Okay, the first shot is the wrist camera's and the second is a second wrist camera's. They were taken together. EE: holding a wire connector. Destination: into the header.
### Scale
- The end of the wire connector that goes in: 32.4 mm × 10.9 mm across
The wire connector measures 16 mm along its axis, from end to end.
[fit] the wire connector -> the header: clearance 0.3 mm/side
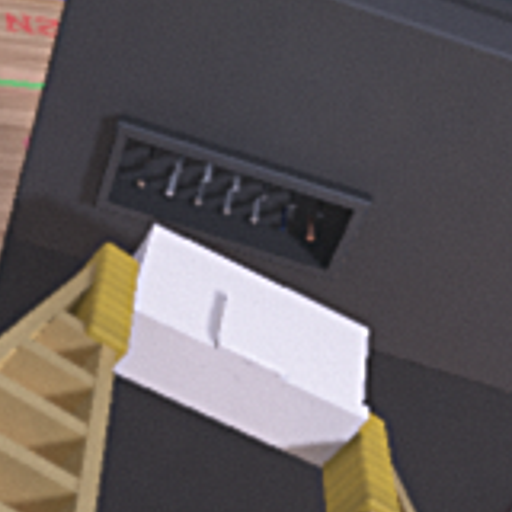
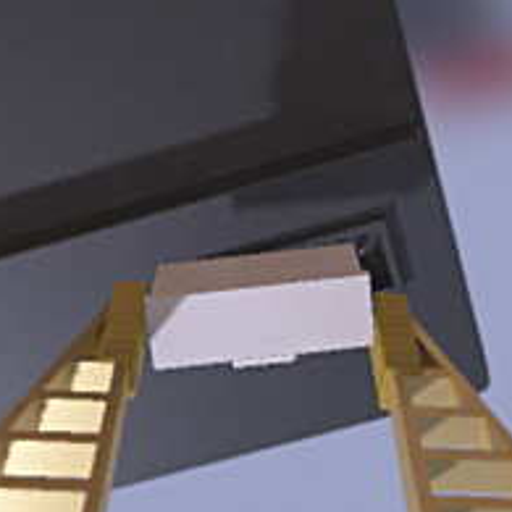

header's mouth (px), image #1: [229, 205]
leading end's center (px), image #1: [244, 301]
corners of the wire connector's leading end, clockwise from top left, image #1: [155, 223], [367, 327], [327, 373], [121, 274]
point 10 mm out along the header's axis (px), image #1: [222, 248]
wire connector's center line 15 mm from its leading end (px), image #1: [228, 381]
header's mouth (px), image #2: [297, 283]
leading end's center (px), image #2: [259, 284]
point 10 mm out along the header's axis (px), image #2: [300, 308]
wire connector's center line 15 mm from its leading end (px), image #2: [260, 319]
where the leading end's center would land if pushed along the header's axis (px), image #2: [258, 258]
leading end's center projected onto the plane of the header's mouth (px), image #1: [251, 252]
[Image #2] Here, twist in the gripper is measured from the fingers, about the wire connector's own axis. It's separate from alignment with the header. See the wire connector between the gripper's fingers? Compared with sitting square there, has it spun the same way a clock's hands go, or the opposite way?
It has spun the opposite way to a clock's hands, by 10°.
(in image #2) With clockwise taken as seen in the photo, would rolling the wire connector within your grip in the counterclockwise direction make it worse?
Yes
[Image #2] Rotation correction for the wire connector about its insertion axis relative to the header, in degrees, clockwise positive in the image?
-10
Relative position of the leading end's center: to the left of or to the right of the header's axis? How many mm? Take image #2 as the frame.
left, 7 mm
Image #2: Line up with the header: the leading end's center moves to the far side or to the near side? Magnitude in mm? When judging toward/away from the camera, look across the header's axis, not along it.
far side, 5 mm
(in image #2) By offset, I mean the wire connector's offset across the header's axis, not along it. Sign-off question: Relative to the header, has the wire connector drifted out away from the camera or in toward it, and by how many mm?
In toward the camera, 5 mm
